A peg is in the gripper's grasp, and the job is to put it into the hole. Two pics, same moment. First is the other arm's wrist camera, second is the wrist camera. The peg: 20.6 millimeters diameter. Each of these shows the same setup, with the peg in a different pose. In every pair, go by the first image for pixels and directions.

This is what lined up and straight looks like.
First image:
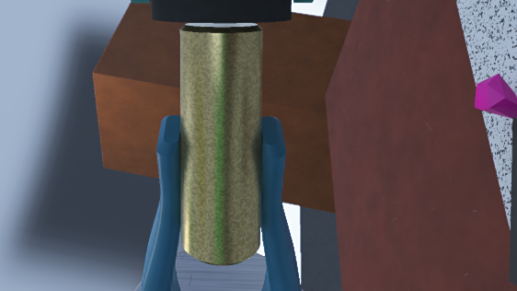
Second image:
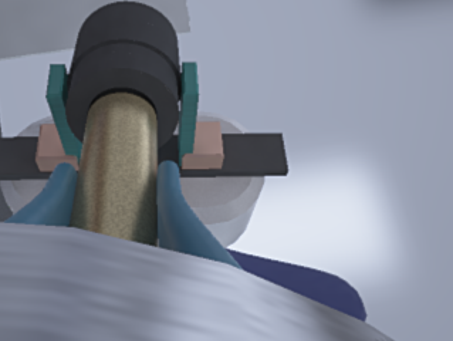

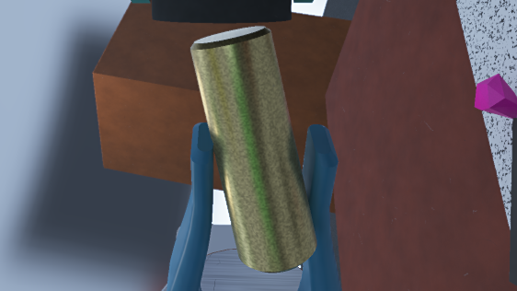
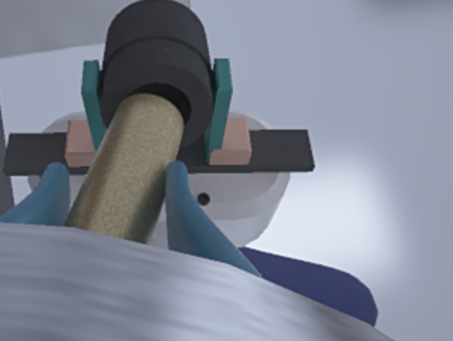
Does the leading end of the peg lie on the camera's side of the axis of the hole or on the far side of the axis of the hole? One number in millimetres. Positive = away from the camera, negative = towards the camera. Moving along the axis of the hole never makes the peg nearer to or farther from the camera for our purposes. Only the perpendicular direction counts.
-0.1
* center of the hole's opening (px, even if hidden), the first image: (221, 18)
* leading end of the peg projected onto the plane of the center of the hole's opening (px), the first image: (229, 18)

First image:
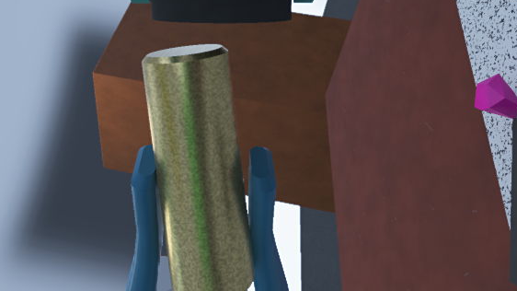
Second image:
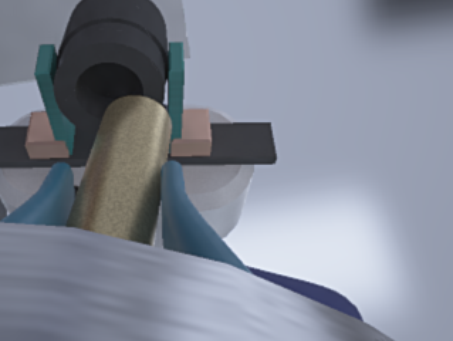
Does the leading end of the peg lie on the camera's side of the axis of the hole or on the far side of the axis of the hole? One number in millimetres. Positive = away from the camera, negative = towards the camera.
-5.8
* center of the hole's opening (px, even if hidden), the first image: (221, 18)
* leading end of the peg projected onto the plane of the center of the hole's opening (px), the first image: (184, 20)

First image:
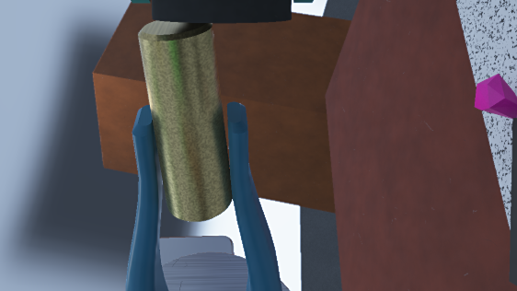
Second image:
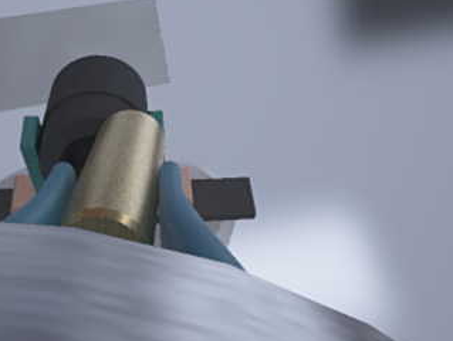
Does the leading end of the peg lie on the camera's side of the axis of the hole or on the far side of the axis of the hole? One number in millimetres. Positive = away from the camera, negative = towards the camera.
+10.3
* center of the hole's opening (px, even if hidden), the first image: (221, 18)
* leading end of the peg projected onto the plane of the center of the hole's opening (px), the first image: (174, 16)

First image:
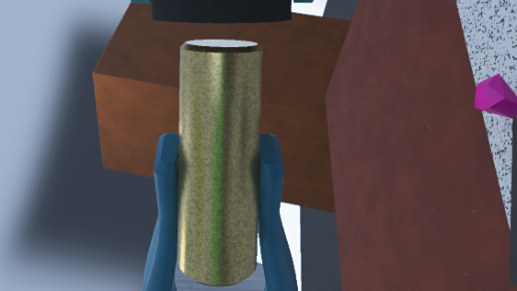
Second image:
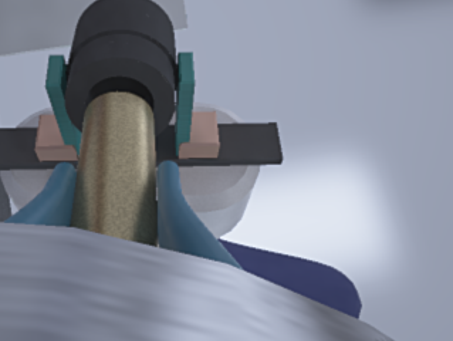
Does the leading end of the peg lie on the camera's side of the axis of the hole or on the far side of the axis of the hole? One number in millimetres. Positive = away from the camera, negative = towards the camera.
-0.1
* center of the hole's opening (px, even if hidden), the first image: (221, 18)
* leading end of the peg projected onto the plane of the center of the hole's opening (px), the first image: (221, 18)
